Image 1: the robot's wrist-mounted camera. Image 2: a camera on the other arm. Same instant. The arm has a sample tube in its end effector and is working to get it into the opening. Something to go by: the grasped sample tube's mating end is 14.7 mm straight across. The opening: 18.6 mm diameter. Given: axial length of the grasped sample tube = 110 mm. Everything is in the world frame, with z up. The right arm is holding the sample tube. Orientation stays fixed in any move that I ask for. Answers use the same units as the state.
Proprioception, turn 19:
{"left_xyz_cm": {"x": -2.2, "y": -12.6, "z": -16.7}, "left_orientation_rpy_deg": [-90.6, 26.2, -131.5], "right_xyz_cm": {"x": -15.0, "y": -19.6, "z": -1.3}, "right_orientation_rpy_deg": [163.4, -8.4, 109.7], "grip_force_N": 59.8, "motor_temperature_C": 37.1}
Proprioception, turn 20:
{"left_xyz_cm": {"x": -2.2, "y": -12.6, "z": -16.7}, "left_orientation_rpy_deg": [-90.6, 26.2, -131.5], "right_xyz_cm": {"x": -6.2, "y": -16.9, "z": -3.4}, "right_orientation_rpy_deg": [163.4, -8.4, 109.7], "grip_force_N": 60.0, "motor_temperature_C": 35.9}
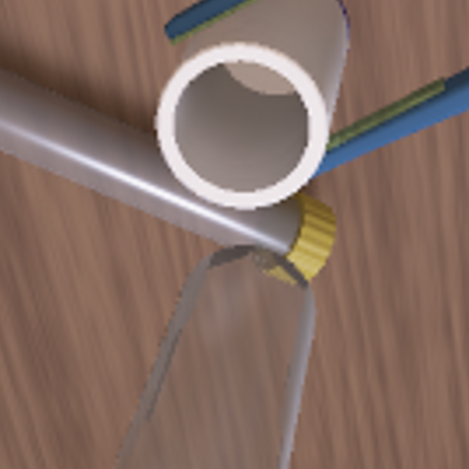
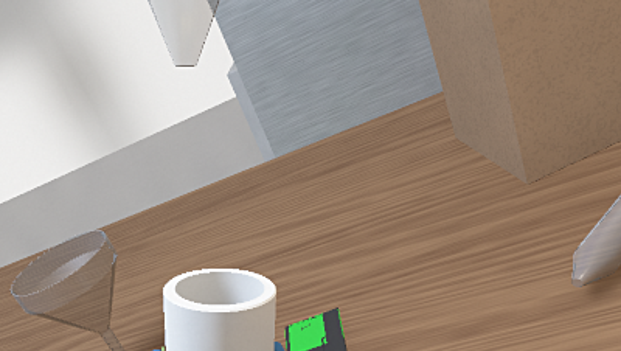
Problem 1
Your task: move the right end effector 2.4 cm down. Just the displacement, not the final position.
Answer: {"x": 0.0, "y": 0.0, "z": -2.4}
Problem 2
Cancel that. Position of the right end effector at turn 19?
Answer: {"x": -15.0, "y": -19.6, "z": -1.3}
